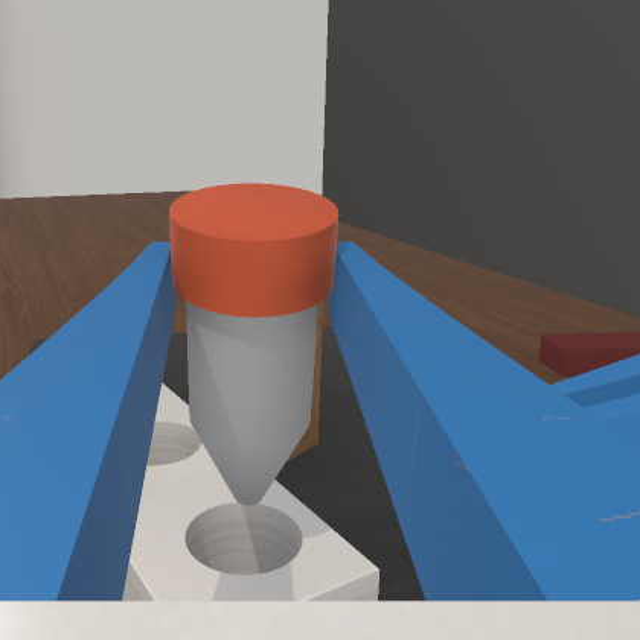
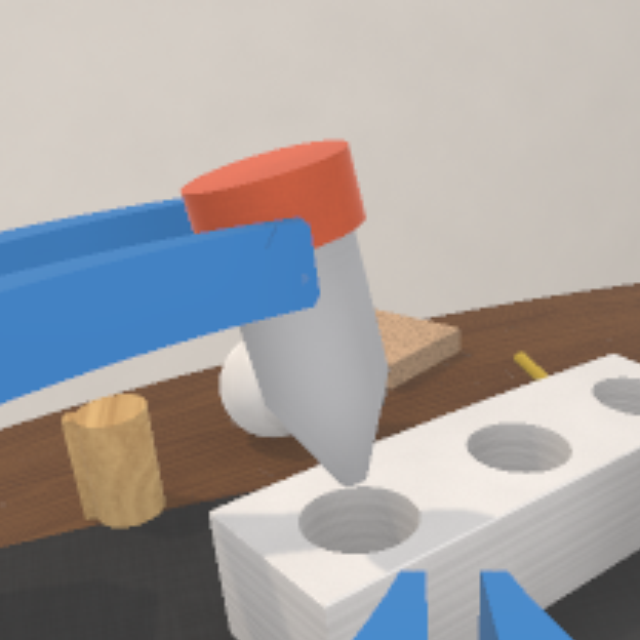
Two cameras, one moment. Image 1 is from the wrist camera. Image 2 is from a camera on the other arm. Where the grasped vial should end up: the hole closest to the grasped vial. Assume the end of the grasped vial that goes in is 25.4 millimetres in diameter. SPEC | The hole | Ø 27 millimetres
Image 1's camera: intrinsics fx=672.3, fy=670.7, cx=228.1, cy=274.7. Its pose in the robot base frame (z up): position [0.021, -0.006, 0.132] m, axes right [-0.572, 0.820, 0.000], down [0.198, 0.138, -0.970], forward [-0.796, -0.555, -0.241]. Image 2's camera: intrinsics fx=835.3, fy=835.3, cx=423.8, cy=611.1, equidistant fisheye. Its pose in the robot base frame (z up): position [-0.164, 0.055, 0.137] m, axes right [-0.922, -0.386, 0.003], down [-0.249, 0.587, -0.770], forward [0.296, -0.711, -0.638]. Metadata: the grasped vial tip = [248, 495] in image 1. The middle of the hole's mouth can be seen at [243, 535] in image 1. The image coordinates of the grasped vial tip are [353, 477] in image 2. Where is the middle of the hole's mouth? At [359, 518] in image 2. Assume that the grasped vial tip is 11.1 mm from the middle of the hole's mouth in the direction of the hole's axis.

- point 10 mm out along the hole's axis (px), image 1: [243, 497]
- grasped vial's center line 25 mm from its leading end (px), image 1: [250, 404]
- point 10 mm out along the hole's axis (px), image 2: [357, 479]
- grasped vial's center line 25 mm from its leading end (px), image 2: [323, 373]
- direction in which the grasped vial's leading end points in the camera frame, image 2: [0.19, 0.73, 0.66]
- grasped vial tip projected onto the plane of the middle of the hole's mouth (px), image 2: [355, 521]
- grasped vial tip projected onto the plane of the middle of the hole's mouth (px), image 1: [247, 538]
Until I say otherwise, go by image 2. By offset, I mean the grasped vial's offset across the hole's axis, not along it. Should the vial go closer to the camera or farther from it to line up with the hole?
Farther
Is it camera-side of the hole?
Yes.
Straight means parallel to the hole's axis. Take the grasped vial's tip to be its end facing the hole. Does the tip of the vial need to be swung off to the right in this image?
No.
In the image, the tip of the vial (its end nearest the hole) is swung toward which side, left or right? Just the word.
right
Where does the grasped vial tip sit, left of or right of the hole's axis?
left
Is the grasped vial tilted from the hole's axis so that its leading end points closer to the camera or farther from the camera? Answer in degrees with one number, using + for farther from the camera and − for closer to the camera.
1
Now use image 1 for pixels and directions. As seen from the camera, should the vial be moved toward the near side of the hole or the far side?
far
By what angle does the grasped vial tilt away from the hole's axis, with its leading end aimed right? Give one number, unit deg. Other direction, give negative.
0
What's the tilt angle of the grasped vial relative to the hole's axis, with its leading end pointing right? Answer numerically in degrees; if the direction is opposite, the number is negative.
0
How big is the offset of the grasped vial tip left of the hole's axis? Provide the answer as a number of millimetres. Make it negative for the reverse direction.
-1.0
